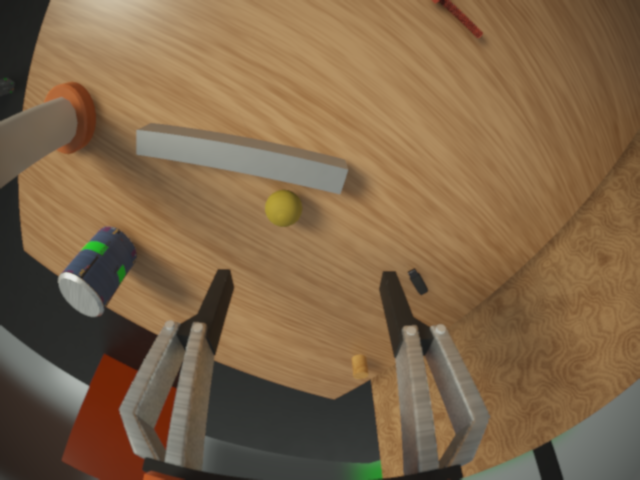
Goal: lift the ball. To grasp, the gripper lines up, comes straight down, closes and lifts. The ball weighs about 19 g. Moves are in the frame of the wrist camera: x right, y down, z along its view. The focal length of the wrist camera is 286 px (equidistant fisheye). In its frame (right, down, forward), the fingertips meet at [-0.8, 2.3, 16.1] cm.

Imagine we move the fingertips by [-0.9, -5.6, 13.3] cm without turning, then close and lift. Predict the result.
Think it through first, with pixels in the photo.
Open fingertips: [262, 207] and [344, 208]
Their height above the table: 2.4 cm
Way in: clear.
The fingers overlap it by 1.5 cm from their tips.
Width at the pads: 3.8 cm
Once gripped, the pads press on it about 10° from head-on.
Weight: about 19 g
Center of mass: [283, 208], 0.3 cm horizontally from the middle of where it's gripped
The pads can hold that.
Answer: It's held firmly, and lifts cleanly.

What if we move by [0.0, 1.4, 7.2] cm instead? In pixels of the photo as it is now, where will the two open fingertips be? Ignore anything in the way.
[258, 284] and [362, 285]

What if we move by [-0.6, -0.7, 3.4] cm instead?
[238, 262] and [361, 264]

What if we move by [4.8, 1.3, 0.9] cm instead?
[315, 299] and [447, 296]

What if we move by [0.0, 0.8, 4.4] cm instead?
[250, 282] and [367, 283]
